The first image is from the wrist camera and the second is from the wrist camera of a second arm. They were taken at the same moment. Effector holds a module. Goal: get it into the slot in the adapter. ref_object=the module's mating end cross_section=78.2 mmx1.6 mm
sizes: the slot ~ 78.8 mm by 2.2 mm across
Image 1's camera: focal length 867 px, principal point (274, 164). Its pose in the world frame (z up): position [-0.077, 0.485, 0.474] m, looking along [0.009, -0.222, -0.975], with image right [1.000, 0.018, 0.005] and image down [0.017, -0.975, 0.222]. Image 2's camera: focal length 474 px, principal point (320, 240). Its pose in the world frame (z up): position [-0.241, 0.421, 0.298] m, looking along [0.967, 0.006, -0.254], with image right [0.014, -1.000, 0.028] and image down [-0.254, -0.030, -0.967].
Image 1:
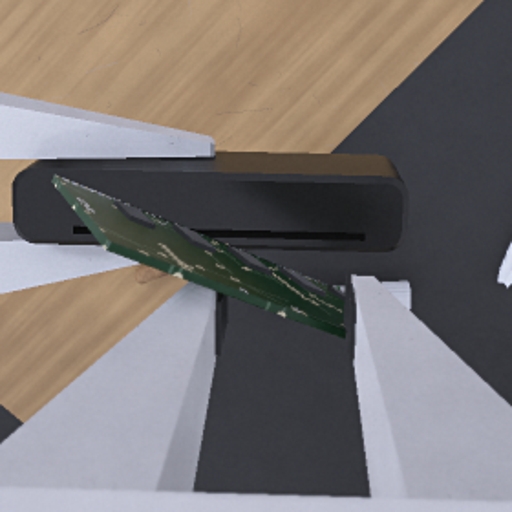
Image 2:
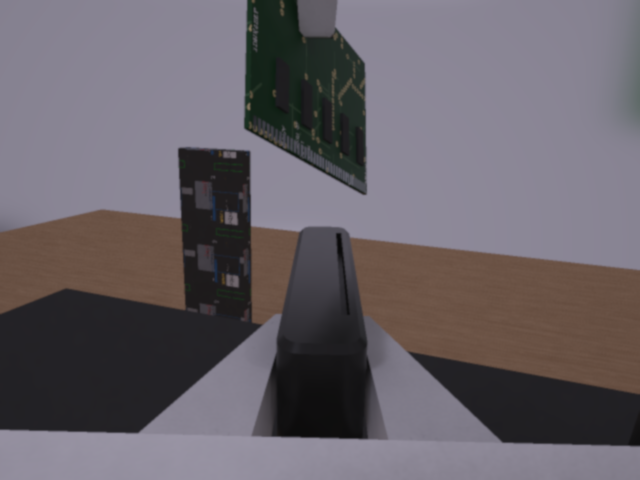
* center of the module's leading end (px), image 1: (209, 240)
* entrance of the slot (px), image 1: (218, 233)
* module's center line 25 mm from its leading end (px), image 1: (248, 272)
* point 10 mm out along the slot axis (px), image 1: (215, 244)
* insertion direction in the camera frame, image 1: [0.02, -0.21, 0.98]
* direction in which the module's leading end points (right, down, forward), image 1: [-0.39, -0.18, 0.90]
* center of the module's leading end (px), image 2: (319, 169)
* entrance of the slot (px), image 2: (341, 264)
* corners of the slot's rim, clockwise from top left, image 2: (335, 233), (341, 233), (349, 313), (341, 312)
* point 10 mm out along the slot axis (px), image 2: (342, 235)
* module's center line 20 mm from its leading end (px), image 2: (319, 109)
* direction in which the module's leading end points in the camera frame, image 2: [0.00, 0.99, -0.14]
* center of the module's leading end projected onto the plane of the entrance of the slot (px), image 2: (317, 263)
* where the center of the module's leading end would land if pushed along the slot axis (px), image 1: (220, 205)
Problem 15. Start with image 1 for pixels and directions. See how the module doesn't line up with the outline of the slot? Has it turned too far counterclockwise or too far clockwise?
clockwise
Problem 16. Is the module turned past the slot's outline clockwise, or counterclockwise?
clockwise
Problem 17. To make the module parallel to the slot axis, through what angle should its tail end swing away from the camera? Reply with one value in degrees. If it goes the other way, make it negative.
8
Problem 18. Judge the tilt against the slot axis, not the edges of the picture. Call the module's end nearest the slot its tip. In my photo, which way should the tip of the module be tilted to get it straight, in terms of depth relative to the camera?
Toward the camera
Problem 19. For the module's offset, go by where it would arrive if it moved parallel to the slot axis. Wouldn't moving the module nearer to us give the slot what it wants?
No
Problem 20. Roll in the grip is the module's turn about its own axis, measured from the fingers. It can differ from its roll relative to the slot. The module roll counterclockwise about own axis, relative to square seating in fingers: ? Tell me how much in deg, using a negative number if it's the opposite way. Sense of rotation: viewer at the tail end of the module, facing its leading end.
-26
